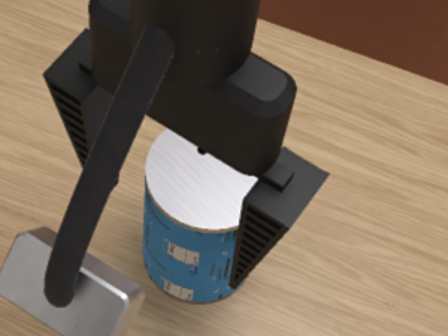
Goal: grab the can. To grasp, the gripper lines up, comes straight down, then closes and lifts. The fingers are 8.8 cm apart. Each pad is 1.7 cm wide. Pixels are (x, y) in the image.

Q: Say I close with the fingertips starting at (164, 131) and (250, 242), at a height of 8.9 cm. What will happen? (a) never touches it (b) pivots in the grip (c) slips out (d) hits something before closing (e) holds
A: e
